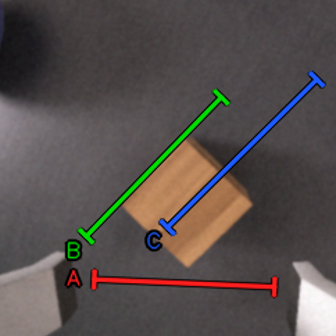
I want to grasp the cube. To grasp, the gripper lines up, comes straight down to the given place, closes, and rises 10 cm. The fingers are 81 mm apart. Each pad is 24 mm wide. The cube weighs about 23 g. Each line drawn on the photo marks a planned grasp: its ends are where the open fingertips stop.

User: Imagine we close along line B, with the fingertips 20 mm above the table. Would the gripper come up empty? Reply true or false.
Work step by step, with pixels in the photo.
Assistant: Open fingertips: [86, 236] and [221, 97]
Way in: clear.
The fingers overlap it by 14 mm from their tips.
Width at the pads: 33 mm
Once gripped, the pads press on it head-on.
Weight: about 23 g
Center of mass: [189, 197], 14 mm horizontally from the middle of where it's gripped
The pads can hold that.
Answer: false
